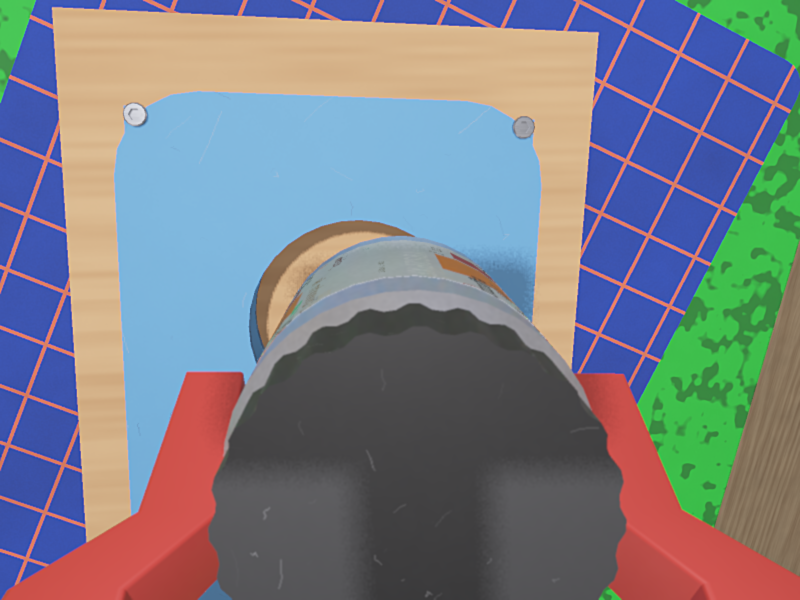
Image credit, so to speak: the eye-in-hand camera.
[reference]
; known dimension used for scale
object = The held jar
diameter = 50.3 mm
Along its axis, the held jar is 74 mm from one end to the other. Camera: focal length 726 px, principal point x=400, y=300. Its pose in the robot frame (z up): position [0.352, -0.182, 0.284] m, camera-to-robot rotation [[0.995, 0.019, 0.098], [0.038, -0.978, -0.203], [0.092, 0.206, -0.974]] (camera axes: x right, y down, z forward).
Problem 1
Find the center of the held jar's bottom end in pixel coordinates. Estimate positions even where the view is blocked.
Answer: x=398, y=352
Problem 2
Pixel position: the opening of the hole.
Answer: x=357, y=327
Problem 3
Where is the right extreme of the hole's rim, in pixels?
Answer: x=463, y=325
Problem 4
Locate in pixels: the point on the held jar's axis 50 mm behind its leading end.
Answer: x=409, y=446
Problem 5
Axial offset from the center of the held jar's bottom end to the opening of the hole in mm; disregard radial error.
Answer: Hard to tell when looking along the axis: about 7 to 26 mm. A look from the side would help.
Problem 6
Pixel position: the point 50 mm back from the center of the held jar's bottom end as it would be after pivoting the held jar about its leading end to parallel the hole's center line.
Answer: x=429, y=446
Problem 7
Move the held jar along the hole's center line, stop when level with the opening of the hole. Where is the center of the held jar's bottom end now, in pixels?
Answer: x=390, y=326
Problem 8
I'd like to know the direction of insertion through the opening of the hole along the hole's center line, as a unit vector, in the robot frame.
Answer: [0.00, 0.00, -1.00]
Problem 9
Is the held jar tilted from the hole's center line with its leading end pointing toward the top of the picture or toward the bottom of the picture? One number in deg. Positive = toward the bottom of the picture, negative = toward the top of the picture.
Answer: 0
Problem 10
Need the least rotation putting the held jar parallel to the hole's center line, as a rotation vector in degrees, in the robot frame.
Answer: [0, 3, 0]
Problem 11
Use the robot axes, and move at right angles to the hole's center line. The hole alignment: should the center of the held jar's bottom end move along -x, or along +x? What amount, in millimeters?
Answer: -x, 8.0 mm
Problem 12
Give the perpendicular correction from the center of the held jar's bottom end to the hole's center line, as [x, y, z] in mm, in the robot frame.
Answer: [-8.0, -0.4, 0.0]
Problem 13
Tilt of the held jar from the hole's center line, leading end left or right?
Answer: right
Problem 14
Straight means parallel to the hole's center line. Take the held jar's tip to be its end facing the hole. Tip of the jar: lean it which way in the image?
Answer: Left
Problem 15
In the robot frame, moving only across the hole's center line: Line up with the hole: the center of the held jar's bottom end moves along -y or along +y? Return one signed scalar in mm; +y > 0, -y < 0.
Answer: -0.4
